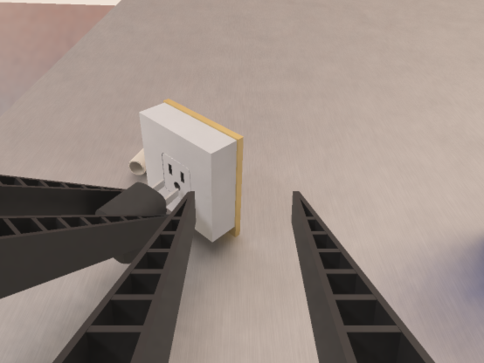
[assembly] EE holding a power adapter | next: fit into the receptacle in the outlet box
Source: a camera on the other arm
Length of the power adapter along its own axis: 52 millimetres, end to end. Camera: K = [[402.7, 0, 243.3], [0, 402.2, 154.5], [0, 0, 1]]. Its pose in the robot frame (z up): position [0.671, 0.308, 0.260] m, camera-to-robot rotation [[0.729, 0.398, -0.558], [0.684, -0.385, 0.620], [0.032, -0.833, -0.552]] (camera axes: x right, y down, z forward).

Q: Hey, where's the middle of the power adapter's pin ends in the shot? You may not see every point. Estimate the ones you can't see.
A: (170, 192)
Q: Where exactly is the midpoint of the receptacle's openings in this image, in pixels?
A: (176, 179)
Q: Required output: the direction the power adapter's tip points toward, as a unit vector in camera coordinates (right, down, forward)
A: [0.56, -0.48, 0.67]
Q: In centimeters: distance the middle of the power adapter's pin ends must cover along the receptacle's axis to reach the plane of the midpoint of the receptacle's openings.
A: 0.92 cm
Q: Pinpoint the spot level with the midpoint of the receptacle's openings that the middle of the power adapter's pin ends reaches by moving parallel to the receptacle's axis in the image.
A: (181, 186)
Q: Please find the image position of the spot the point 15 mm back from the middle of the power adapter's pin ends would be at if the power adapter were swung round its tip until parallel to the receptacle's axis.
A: (152, 202)
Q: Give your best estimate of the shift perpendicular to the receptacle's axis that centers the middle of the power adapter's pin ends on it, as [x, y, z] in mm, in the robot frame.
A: [-4.9, 0.0, 3.3]
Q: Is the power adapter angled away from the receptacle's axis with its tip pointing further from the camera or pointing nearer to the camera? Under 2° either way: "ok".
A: Further
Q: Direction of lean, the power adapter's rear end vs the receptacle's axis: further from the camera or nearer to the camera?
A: Nearer
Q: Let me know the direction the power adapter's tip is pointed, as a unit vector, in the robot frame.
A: [-0.15, 0.99, 0.05]
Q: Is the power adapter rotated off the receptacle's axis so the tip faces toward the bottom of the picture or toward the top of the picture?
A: Up
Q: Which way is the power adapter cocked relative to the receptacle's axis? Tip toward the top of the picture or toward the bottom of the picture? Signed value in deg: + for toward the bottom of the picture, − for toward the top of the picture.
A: -8
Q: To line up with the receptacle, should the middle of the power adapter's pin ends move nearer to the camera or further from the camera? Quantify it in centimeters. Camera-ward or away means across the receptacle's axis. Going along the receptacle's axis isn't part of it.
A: 0.13 cm further
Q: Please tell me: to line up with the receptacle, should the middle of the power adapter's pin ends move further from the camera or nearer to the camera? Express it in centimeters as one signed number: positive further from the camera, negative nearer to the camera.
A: 0.13
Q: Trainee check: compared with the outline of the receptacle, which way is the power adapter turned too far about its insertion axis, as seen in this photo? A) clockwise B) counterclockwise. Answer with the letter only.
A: A
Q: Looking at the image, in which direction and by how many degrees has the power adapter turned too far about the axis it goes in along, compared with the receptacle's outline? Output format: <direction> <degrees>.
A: clockwise 9
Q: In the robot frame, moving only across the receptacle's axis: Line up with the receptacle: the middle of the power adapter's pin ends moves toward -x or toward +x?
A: -x
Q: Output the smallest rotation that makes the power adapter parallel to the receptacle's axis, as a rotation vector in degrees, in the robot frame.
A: [-3, 0, -9]
